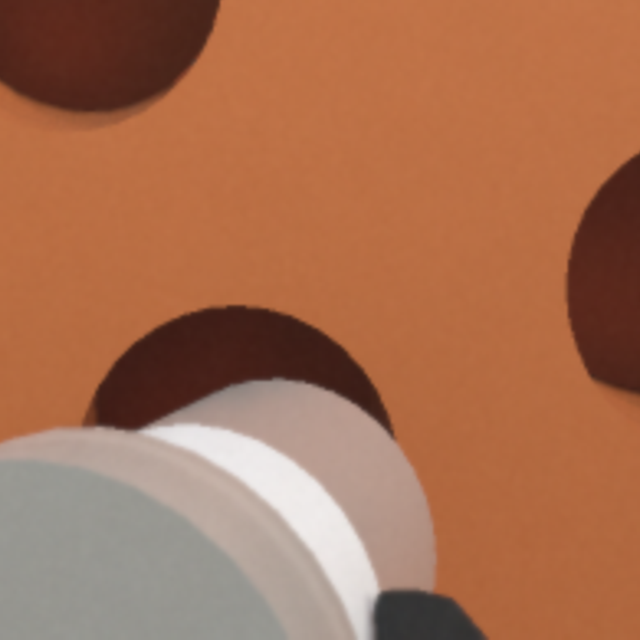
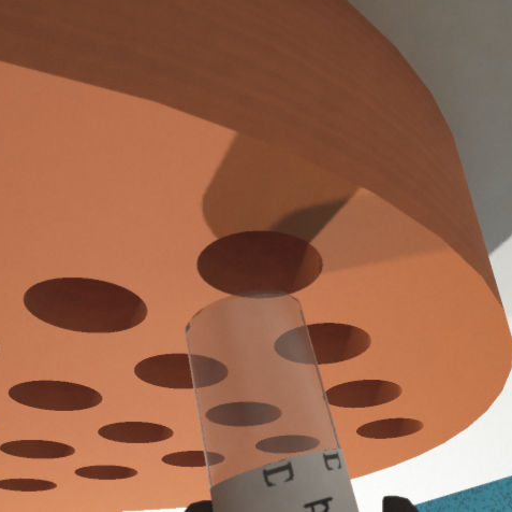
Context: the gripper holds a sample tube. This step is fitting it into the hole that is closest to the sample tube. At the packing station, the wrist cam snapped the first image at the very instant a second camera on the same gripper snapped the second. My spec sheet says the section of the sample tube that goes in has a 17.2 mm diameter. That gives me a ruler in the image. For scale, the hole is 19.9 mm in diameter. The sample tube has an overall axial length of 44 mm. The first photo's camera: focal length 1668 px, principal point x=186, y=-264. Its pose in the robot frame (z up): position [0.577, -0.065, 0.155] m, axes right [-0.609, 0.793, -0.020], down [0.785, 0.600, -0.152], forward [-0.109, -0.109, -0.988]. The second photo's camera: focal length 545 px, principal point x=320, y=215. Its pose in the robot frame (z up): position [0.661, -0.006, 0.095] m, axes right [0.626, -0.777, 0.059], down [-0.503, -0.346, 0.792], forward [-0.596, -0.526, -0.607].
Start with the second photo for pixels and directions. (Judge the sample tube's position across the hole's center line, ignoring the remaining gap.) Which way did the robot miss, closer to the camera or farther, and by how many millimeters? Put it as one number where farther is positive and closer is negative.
-1.0 mm
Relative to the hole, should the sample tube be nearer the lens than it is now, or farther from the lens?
Farther
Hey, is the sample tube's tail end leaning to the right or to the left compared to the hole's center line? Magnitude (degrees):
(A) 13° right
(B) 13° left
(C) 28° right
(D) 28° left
A
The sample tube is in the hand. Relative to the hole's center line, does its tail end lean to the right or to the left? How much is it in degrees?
Right, 13°
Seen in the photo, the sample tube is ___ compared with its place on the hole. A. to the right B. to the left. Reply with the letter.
B
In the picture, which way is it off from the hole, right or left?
left
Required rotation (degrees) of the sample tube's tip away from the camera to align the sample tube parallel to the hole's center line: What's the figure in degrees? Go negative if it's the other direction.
6
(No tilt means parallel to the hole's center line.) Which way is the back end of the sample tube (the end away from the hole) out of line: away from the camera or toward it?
Away from the camera
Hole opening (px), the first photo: x=237, y=474
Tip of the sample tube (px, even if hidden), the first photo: x=282, y=542
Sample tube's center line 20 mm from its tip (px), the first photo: x=199, y=628
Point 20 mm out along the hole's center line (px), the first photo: x=241, y=590
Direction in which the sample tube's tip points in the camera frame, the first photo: [0.24, 0.26, 0.94]
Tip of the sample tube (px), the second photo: x=242, y=314
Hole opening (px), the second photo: x=260, y=267
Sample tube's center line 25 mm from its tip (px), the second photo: x=283, y=498
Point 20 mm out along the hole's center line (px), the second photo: x=259, y=392
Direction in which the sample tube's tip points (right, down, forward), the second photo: [-0.27, -0.83, 0.49]
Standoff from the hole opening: 8.7 mm
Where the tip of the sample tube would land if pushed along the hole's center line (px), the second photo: x=244, y=264
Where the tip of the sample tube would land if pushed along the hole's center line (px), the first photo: x=277, y=495
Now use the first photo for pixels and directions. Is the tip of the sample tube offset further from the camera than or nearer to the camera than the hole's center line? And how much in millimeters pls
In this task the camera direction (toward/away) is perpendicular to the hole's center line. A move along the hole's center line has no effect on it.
Further, 1.4 mm
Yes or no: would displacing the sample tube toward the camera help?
Yes
